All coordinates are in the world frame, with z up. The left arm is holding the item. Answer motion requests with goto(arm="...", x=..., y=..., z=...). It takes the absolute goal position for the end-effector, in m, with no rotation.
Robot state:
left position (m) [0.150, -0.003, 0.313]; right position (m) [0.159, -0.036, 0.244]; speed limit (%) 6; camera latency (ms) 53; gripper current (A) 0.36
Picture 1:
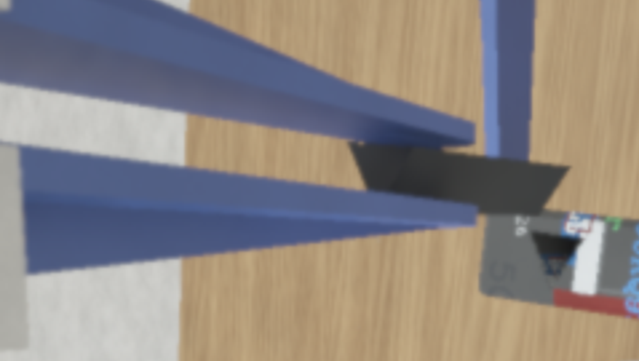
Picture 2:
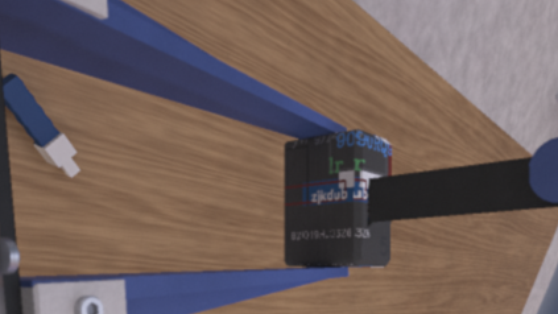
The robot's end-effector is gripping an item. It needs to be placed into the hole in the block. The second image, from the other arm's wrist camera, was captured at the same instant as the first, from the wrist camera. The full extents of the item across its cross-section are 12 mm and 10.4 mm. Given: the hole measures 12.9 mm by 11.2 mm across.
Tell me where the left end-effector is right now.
[0.150, -0.003, 0.313]
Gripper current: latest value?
0.36 A
